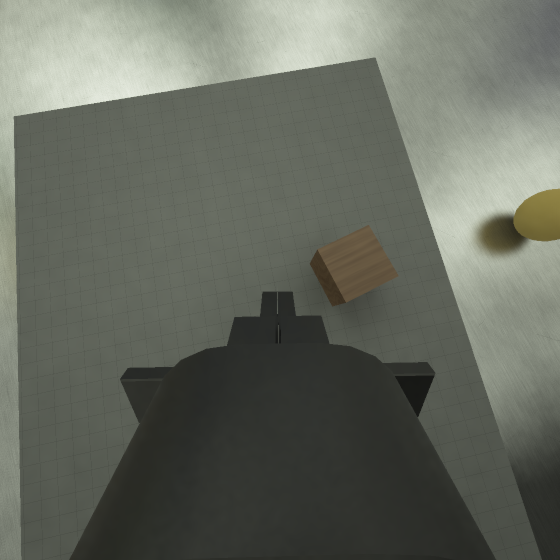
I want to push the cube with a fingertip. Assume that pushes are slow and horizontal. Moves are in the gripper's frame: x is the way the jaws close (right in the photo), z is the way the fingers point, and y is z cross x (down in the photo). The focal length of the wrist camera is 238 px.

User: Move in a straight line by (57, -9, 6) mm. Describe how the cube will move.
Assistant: It slides, and turns counterclockwise by about 50° (seen from above).
